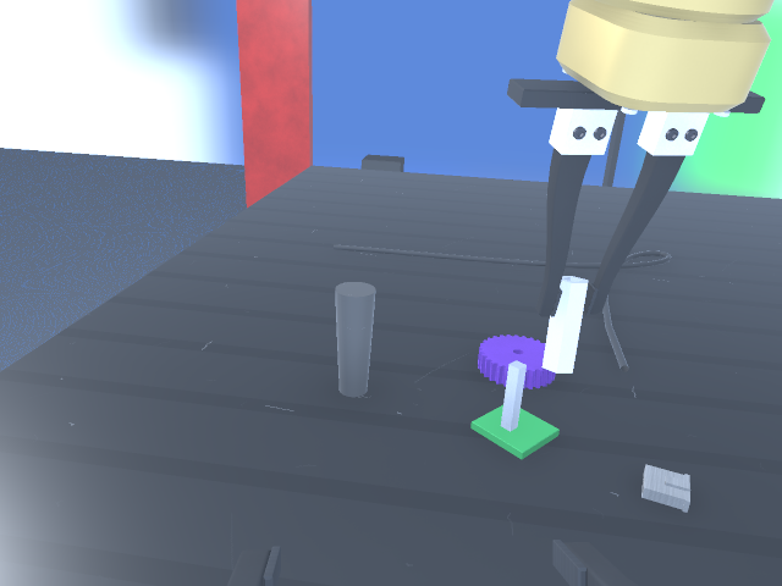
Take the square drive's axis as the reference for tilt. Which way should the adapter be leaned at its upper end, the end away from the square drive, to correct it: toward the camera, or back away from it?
Toward the camera

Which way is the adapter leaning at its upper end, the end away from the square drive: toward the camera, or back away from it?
Back away from it

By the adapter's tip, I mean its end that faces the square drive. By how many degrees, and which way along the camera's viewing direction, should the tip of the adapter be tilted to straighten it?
8° away from the camera

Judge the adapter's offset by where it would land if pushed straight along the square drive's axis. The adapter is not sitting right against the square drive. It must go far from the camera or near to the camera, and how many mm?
Far from the camera, by 9.6 mm.

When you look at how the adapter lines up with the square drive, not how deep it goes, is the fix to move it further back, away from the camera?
Yes

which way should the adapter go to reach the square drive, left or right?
left
